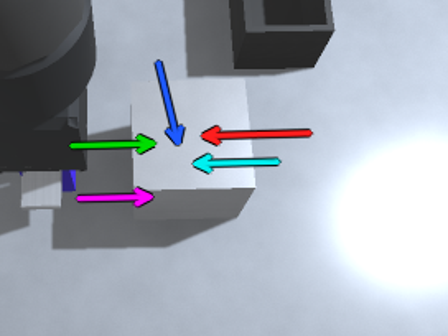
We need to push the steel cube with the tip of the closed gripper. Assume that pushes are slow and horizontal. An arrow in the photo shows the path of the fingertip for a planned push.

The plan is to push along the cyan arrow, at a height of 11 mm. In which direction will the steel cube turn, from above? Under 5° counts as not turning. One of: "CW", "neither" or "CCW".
neither

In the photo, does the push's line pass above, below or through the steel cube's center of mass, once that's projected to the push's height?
Through it

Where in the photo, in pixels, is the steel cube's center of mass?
[186, 152]

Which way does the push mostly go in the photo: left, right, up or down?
left

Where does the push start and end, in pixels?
From [277, 161] to [196, 163]
